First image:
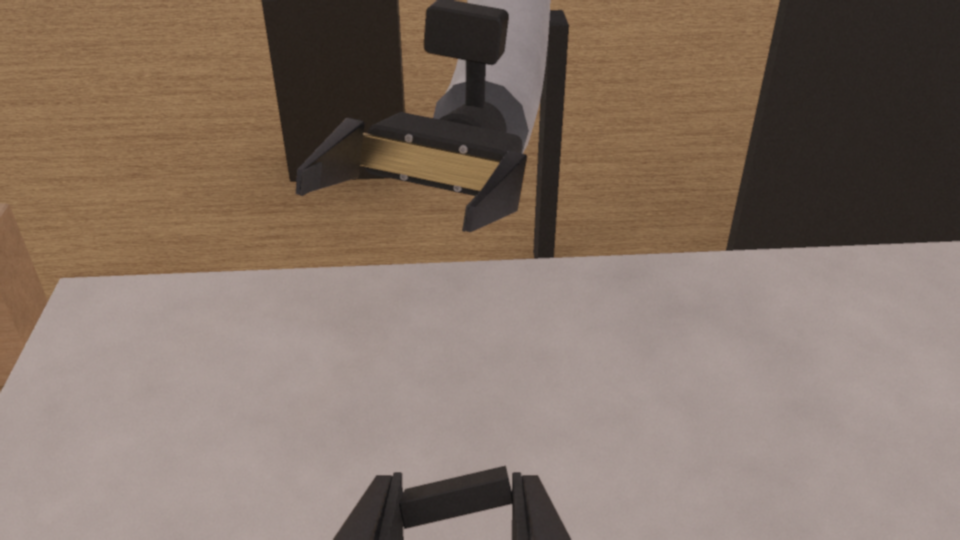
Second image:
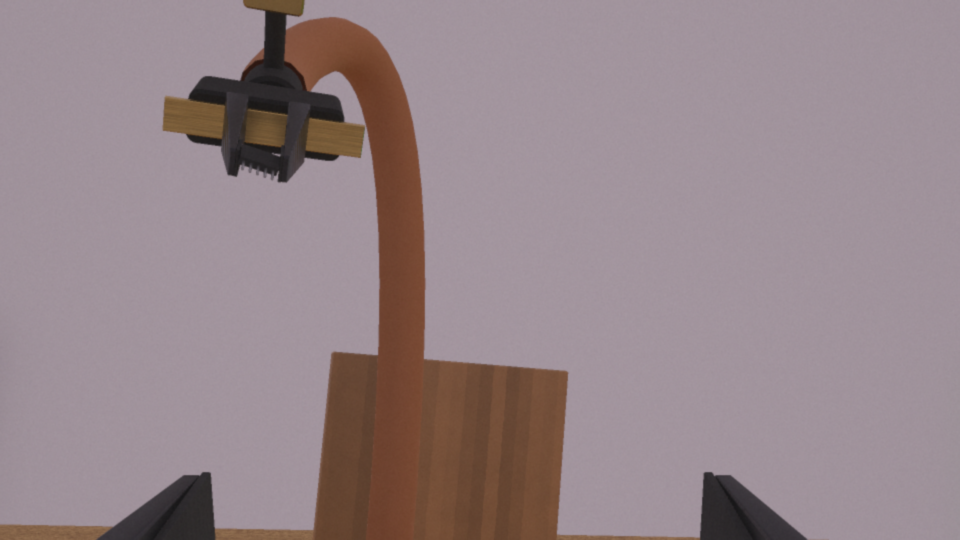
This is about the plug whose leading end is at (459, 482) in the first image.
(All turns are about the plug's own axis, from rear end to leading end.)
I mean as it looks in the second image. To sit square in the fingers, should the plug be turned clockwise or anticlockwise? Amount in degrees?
Anticlockwise, 13 deg
